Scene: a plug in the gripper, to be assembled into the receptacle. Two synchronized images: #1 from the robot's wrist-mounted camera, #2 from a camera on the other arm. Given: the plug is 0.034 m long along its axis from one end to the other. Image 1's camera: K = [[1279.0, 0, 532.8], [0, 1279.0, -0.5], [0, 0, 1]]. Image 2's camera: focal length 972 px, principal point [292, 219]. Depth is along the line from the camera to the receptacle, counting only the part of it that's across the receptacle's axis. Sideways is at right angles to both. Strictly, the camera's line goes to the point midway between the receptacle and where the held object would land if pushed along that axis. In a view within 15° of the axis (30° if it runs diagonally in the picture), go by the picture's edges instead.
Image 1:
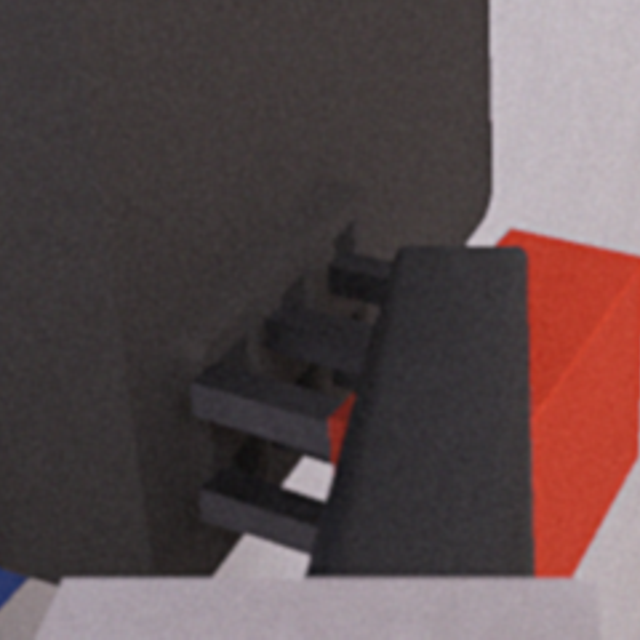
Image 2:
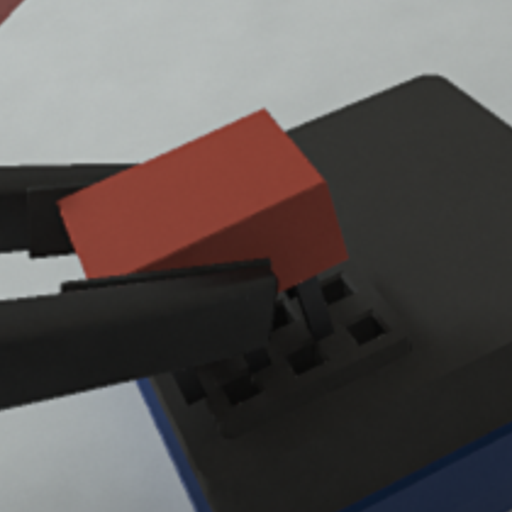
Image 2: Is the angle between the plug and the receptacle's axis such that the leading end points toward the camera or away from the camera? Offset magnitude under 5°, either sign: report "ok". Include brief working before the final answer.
Leading end at [246, 340]
30 mm back along its center line: [193, 212]
If it were straight, that would be at [206, 206]
The difference has a component of 2.1 px toward the camera
At about 3.76 px/mm, that's 2.1 / 3.76 = 0.6 mm
Its rear end leans asin(0.6 / 30) = 1° that way, so its leading end points away from the camera
=> ok
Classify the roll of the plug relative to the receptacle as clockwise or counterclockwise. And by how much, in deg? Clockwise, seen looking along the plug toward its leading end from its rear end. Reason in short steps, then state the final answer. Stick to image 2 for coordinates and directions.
Across its leading end, its midline runs from [174, 375] to [316, 305]
Matched to the receptacle, that would run from [175, 377] to [315, 304]
So it's rolled about 2° clockwise
=> Clockwise, 2°
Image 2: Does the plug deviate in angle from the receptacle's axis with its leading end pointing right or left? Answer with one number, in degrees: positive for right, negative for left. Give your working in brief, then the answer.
Leading end at [246, 340]
30 mm back along its center line: [193, 212]
If it were straight, that would be at [206, 206]
The difference has a component of 13.6 px left
At about 6.46 px/mm, that's 13.6 / 6.46 = 2.1 mm
Its rear end leans asin(2.1 / 30) = 4° that way, so its leading end points right
=> 4
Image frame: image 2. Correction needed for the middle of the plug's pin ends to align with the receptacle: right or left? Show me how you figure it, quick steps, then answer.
Leading end at [246, 340], receptacle at [289, 335]
Gap along the axis ≈ 1.2 mm
Pushed straight in, it lands at [247, 345]
Its miss has a component of 42.4 px left
Scale that way ≈ 5.71 px/mm
Offset = 42.4 / 5.71 = 7.4 mm
=> Right
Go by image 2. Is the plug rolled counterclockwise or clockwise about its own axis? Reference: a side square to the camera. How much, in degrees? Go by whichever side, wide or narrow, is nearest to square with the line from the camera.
Counterclockwise, 5°
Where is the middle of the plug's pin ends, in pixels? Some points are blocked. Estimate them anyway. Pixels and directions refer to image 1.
[278, 375]
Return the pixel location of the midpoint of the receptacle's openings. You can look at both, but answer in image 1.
[302, 351]
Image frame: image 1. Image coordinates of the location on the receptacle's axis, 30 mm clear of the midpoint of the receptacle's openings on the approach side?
[558, 406]
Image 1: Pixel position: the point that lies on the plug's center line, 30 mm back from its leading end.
[539, 449]
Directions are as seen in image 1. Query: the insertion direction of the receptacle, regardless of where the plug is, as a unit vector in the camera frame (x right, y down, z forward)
[-0.94, -0.11, 0.31]
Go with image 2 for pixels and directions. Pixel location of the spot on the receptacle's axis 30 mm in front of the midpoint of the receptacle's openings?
[254, 201]
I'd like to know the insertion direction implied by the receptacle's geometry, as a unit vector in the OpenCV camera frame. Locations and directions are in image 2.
[0.18, 0.77, 0.61]
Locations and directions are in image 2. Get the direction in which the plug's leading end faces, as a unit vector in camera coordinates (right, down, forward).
[0.24, 0.74, 0.63]
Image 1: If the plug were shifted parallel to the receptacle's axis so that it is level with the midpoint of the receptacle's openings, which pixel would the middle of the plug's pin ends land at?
[268, 372]
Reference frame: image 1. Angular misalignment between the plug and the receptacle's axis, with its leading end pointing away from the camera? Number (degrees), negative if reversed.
3
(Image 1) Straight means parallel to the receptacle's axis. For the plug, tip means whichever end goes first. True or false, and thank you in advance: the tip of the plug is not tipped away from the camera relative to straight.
False
